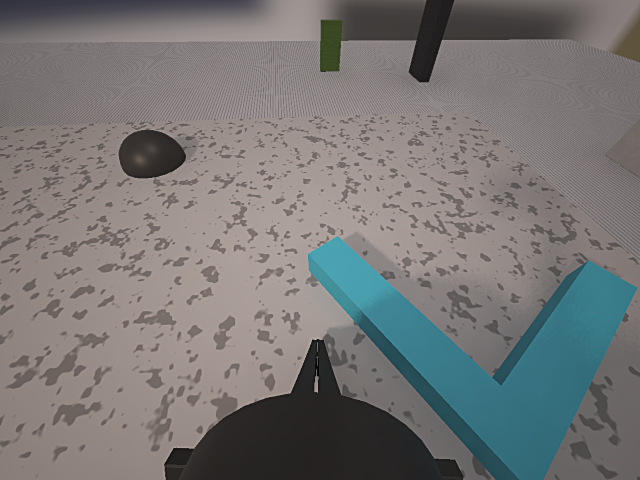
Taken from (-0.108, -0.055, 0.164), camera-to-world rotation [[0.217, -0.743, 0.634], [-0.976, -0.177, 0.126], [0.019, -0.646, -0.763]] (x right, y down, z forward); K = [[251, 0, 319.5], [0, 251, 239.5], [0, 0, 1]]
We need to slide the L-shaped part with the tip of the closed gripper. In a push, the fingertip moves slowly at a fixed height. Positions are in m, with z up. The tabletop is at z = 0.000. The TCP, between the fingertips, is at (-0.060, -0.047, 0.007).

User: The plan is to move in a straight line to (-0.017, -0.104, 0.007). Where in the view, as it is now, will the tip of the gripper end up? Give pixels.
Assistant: (413, 303)

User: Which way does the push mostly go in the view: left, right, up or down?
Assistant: right

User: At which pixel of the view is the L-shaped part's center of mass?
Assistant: (475, 334)

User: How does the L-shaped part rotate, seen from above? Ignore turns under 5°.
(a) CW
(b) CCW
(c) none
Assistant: a
